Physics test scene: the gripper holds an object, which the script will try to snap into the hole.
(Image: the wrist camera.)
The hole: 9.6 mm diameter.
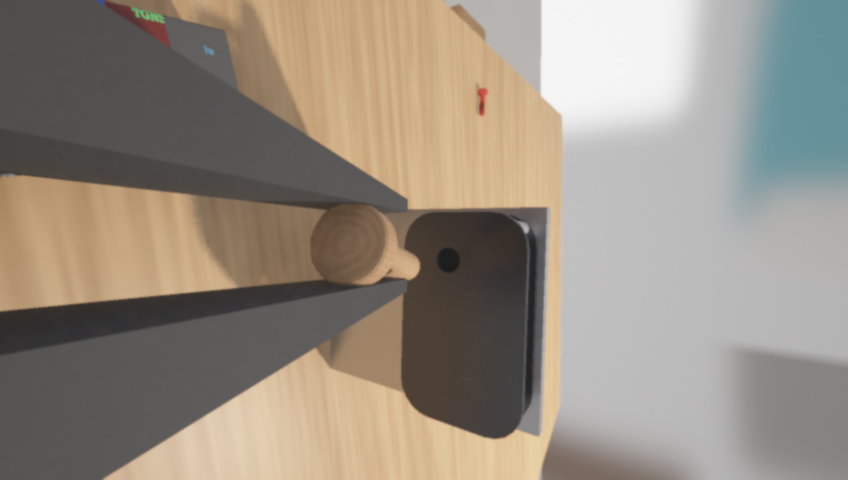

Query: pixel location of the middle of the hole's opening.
[448, 260]
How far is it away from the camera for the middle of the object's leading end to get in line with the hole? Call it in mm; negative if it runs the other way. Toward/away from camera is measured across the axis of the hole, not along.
-4
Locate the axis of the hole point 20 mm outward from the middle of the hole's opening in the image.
[419, 263]
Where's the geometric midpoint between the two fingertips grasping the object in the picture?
[386, 245]
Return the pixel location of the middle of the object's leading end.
[406, 266]
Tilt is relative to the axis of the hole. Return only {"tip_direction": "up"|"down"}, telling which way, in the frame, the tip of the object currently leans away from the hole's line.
{"tip_direction": "down"}
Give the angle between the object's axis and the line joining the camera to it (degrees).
19°
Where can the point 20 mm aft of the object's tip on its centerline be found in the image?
[384, 257]
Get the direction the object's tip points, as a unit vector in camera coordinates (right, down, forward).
[0.25, 0.20, 0.95]
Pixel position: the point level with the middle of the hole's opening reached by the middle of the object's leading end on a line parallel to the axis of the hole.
[438, 262]
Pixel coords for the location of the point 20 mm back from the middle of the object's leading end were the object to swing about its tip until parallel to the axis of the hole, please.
[364, 271]
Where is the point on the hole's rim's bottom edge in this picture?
[449, 273]
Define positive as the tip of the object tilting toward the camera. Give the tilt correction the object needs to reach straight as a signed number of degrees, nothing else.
18
